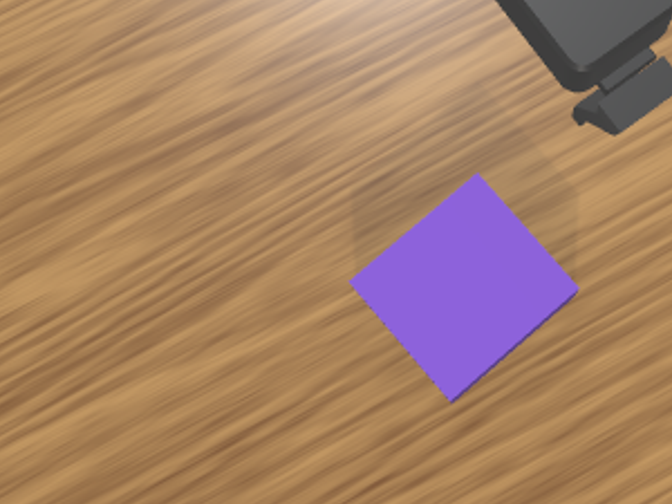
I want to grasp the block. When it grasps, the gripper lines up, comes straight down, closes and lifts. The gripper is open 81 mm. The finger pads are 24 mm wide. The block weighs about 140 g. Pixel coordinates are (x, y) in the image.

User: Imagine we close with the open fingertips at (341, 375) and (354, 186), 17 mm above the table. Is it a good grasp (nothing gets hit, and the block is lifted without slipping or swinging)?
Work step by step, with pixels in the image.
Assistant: Way in: clear.
The fingers overlap it by 17 mm from their tips.
They meet a corner or a slope.
That's too steep for friction to hold.
Answer: No
